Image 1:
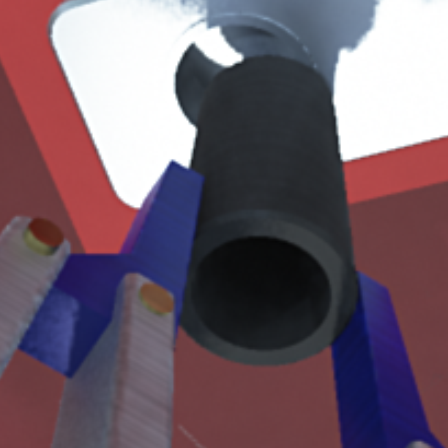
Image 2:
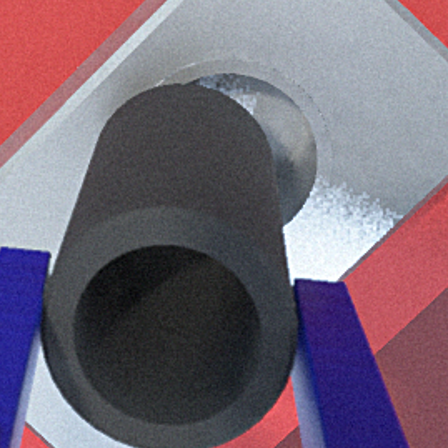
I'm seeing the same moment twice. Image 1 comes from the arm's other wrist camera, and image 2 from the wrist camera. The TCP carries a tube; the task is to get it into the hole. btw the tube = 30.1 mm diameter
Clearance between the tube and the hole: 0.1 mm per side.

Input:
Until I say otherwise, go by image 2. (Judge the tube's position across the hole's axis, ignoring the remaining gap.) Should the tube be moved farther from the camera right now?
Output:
Yes

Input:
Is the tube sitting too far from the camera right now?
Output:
No

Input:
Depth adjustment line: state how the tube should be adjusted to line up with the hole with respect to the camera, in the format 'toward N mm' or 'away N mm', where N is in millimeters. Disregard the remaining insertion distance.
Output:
away 0.9 mm

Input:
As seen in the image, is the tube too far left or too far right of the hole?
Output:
Too far left

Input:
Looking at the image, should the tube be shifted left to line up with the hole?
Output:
No

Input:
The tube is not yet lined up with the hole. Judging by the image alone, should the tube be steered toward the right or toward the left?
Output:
Toward the right

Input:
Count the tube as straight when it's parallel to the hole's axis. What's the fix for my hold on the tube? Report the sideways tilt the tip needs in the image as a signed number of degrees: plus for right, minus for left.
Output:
-3°

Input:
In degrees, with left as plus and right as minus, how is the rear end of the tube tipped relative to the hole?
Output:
+3°
